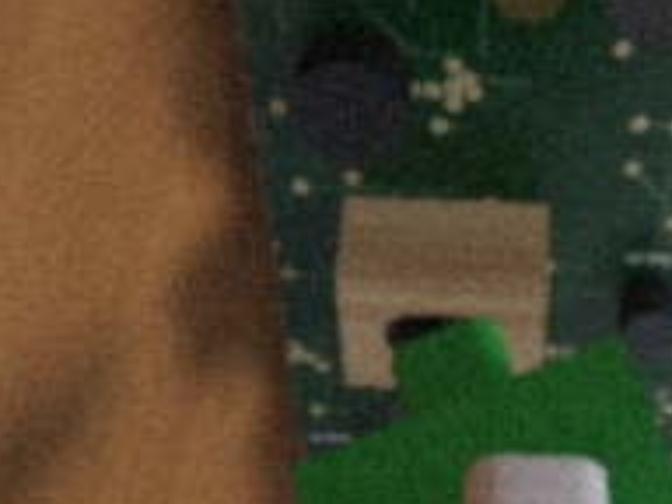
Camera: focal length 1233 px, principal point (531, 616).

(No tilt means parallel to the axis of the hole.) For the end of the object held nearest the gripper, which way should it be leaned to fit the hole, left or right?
left
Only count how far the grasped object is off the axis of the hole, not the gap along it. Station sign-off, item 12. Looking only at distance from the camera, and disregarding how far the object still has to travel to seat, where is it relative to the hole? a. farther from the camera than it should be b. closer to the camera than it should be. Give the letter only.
b
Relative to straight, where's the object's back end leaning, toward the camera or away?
It's leaning away from the camera.
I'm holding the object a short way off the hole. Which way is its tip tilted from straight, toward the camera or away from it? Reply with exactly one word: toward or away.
toward
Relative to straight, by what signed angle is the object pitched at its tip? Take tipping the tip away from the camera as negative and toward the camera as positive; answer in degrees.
+5°
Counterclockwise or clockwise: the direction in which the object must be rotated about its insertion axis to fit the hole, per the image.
clockwise
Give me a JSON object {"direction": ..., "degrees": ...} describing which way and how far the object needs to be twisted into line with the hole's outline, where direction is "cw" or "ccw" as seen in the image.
{"direction": "cw", "degrees": 19}
